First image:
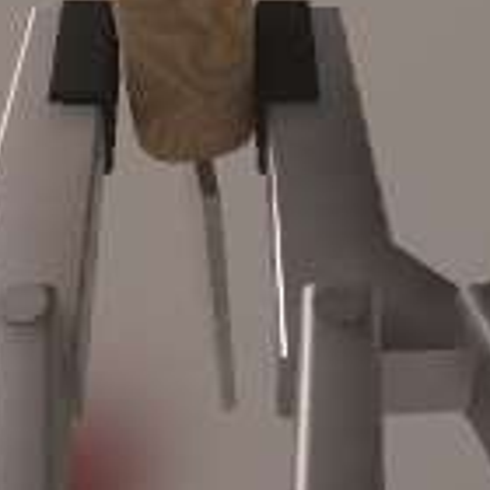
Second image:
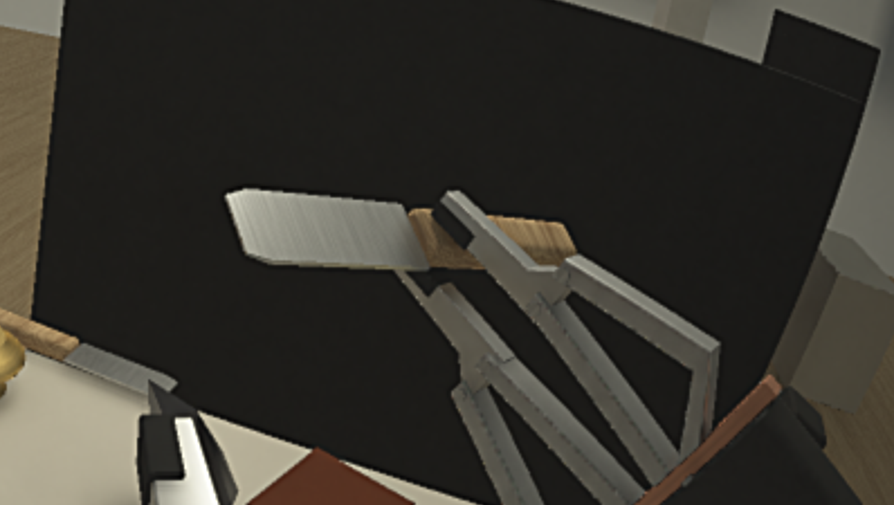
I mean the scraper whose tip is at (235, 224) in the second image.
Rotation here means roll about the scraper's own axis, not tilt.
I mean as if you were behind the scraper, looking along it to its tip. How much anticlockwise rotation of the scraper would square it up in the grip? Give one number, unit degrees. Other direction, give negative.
-11
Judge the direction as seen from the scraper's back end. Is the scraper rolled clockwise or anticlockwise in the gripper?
Anticlockwise
